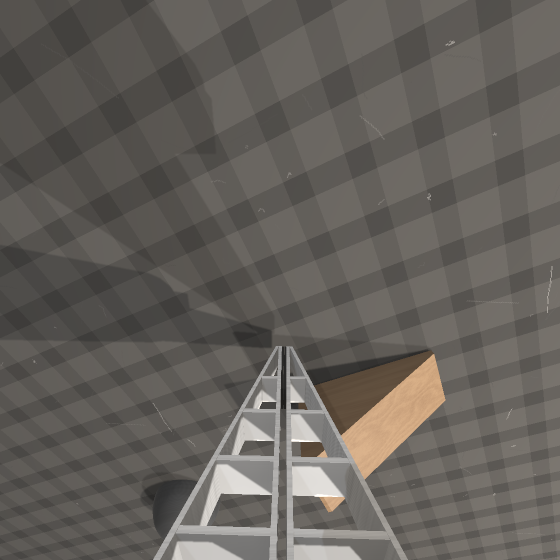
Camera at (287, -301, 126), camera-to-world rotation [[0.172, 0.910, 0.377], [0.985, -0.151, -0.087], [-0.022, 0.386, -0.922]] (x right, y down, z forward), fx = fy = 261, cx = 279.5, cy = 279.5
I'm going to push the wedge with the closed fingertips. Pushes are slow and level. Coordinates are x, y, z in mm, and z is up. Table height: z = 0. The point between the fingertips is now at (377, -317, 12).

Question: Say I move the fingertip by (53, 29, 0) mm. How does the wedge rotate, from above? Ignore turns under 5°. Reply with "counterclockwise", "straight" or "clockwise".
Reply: counterclockwise
